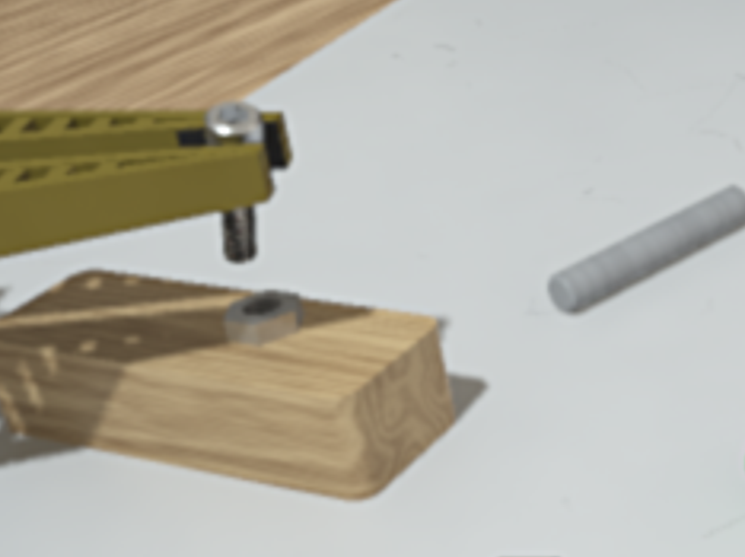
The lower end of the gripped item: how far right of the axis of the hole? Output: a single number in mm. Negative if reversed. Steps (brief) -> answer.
Bottom at [240, 254], hole at [261, 306]
Gap along the axis ≈ 11.9 mm
Pushed straight in, it lands at [254, 313]
Its miss has a component of 8.4 px left
Scale that way ≈ 5.7 px/mm
Offset = 8.4 / 5.7 = 1.5 mm
So: -1.5
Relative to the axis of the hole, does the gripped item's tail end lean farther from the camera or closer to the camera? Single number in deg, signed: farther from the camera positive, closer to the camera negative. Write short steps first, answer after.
If it were straight, the gripped item would be seen about 68° from end-on
It's seen about 50° from end-on
Its tail end leans 68 - 50 = 18° closer to the camera, so its bottom points farther from the camera
So: -18
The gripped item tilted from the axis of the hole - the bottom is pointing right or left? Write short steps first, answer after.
Bottom at [240, 254]
30 mm back along its center line: [233, 115]
If it were straight, that would be at [201, 95]
The difference has a component of 26.7 px right
At about 6.13 px/mm, that's 26.7 / 6.13 = 4.4 mm
Its tail end leans asin(4.4 / 30) = 8° that way, so its bottom points left
So: Left
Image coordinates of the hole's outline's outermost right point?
[281, 301]
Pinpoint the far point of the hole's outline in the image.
[259, 298]
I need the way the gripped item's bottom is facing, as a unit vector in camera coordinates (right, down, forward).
[-0.13, 0.76, 0.63]
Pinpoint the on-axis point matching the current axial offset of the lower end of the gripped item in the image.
[247, 247]
